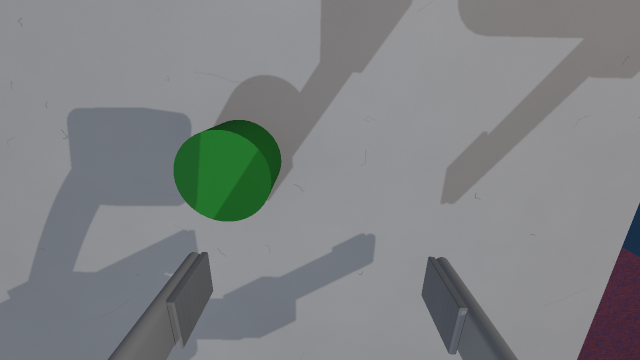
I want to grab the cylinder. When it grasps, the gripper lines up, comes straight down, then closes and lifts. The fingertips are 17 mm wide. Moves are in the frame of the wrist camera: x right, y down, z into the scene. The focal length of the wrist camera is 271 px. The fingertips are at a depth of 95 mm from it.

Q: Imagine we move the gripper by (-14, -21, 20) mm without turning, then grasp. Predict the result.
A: A finger catches its edge, and pushes it aside.
